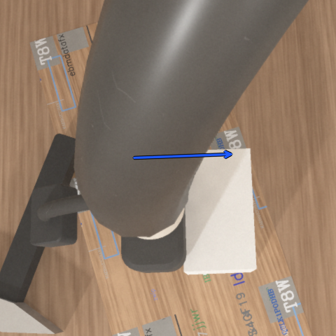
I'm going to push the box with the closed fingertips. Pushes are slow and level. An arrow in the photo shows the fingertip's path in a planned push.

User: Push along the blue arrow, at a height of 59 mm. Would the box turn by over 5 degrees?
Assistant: Yes
